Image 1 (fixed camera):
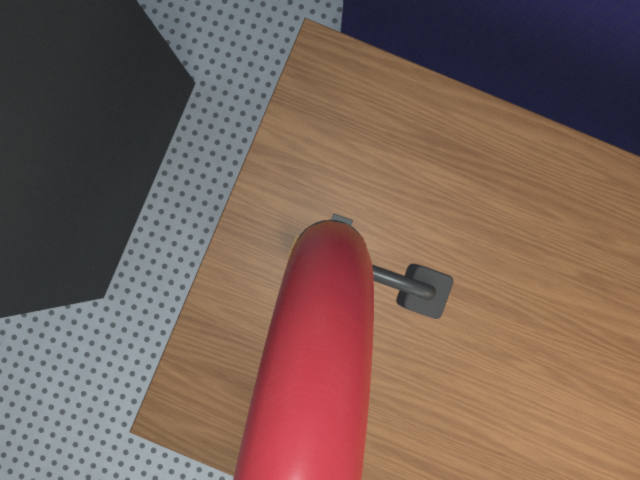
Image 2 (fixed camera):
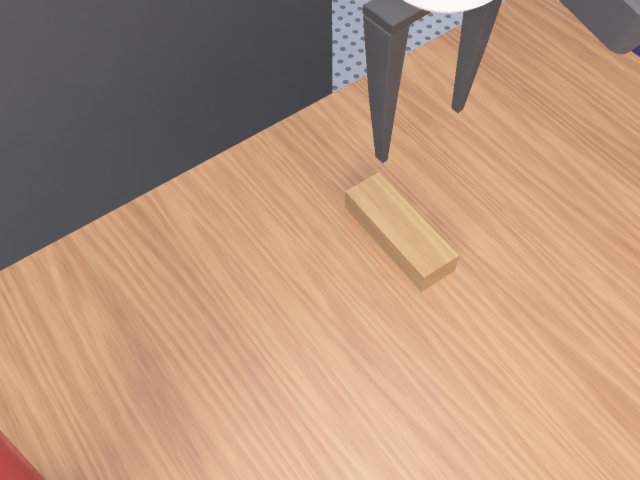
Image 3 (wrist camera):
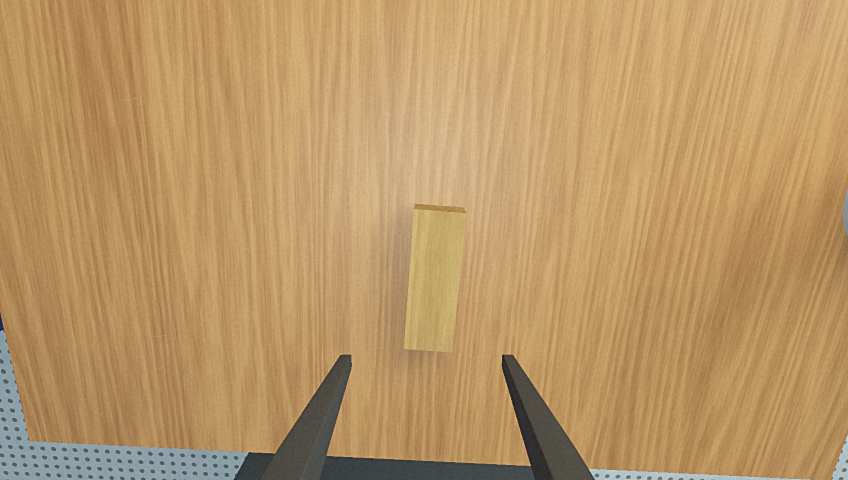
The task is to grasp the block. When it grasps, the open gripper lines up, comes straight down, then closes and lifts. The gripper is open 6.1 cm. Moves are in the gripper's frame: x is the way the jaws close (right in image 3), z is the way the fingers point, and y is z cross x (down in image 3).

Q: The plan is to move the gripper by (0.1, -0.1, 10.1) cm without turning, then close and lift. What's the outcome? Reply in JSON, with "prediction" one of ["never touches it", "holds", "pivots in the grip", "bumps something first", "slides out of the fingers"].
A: {"prediction": "holds"}

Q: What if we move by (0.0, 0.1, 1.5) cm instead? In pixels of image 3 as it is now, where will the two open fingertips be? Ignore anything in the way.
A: (357, 344) and (495, 344)

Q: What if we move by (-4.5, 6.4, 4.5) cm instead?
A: (290, 419) and (400, 419)

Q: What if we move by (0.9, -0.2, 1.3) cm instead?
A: (377, 339) and (517, 339)

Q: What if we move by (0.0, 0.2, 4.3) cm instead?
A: (366, 317) and (486, 317)
